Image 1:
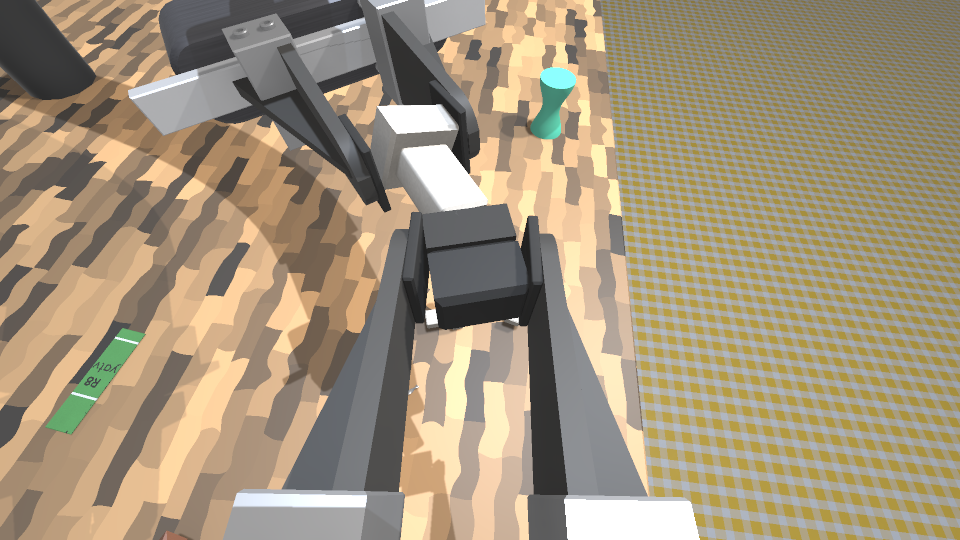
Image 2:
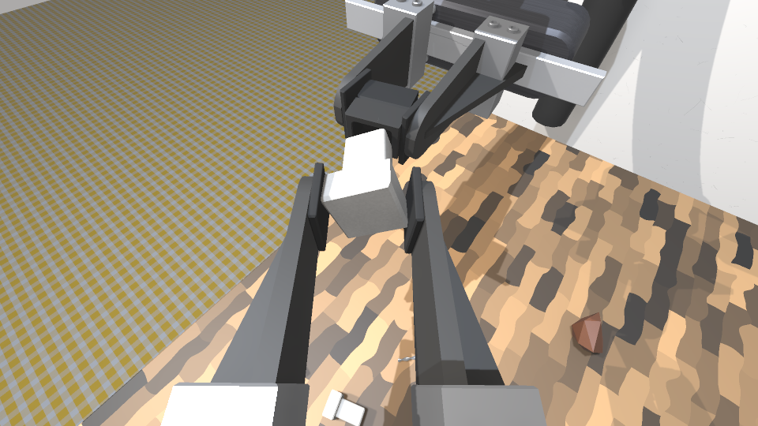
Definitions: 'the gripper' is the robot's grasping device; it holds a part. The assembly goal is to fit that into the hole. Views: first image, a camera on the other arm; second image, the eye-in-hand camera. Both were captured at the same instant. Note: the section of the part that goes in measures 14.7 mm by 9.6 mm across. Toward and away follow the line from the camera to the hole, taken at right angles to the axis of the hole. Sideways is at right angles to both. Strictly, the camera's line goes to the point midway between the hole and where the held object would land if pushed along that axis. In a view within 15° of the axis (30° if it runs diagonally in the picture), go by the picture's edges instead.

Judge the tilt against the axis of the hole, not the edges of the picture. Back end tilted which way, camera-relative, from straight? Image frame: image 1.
Toward the camera.
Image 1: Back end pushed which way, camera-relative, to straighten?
Away from the camera.
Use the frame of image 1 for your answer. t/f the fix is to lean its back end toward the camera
false
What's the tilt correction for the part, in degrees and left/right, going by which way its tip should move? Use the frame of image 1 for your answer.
20° left
